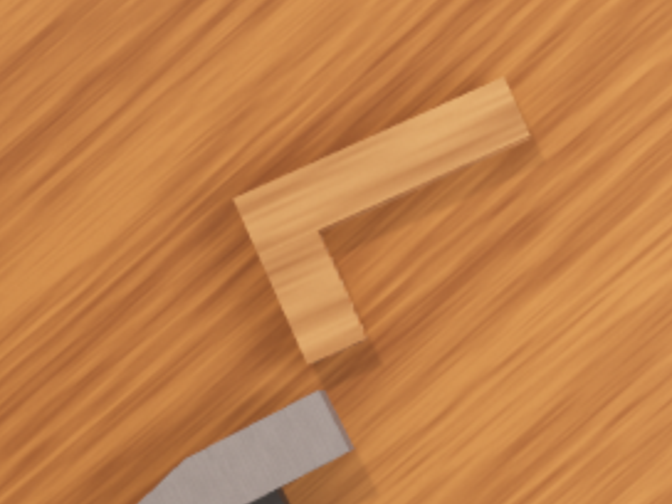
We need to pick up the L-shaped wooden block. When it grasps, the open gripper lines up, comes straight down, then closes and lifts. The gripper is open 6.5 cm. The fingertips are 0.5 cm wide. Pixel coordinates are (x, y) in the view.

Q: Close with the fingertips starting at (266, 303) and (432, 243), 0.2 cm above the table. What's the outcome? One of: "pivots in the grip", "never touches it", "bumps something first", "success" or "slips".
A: success
